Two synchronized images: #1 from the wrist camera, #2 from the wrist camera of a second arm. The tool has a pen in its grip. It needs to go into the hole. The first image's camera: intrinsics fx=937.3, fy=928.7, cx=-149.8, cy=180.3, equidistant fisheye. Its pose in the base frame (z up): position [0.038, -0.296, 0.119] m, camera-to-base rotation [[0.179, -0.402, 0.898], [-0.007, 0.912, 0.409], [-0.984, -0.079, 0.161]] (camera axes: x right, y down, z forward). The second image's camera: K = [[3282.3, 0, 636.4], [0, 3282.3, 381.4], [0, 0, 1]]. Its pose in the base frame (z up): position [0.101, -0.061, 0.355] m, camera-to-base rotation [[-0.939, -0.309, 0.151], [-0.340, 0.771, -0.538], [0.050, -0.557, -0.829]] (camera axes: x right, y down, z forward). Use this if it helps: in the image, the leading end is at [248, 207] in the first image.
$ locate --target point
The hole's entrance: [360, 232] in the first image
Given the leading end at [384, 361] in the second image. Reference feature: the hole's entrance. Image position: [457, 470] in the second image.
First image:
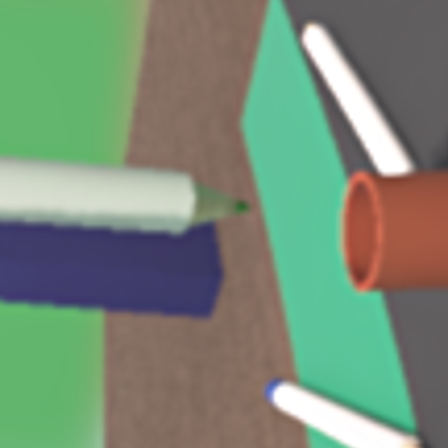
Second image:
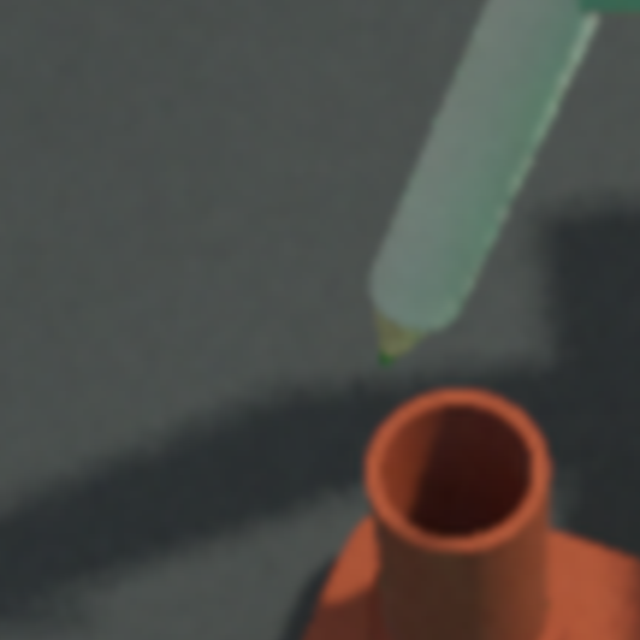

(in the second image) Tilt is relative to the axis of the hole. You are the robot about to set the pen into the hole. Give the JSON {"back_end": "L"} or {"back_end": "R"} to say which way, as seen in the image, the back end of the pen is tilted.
{"back_end": "R"}
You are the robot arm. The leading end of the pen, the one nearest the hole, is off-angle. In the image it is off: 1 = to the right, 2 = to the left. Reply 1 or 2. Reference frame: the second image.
2
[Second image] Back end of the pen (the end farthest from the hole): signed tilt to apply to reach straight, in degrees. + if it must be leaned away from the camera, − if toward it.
-4°
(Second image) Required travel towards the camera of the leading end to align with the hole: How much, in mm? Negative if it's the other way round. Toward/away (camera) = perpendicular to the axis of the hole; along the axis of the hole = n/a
4.2
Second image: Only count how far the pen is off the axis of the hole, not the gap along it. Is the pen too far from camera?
Yes
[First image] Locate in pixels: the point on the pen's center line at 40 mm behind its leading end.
[16, 188]
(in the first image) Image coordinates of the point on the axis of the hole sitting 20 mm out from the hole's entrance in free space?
[241, 233]
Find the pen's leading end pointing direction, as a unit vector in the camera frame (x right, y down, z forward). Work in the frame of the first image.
[0.99, 0.08, 0.10]
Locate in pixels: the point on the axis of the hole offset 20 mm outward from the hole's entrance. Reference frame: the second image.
[451, 379]
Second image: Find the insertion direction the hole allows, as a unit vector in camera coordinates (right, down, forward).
[-0.02, 0.48, 0.88]
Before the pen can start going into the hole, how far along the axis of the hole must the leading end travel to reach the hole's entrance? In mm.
17.4 mm
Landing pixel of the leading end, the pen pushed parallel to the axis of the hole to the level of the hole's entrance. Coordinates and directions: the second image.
[392, 441]
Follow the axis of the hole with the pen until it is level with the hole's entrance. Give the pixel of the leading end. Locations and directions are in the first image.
[347, 206]
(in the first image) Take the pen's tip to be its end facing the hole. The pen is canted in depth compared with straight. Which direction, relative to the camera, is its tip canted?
Away from the camera
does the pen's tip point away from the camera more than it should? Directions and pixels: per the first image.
yes
